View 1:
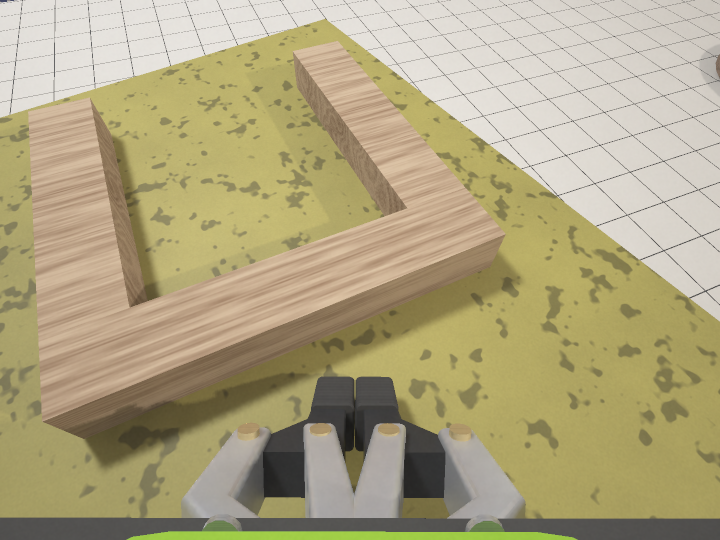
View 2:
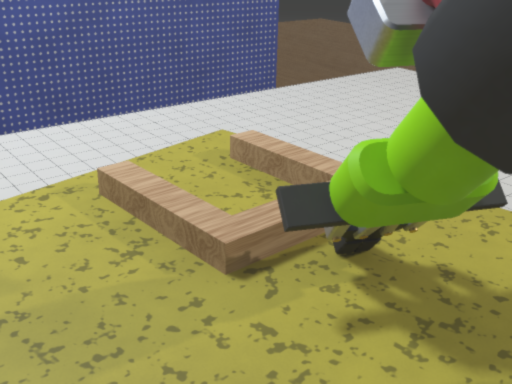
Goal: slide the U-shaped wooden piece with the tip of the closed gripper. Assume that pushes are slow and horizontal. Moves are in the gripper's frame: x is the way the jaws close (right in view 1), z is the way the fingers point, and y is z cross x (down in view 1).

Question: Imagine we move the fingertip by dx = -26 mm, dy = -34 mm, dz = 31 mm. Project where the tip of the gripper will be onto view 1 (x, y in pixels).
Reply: (283, 266)

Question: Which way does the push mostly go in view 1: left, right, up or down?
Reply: up

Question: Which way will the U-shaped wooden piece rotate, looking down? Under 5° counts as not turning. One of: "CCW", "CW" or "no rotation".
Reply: no rotation
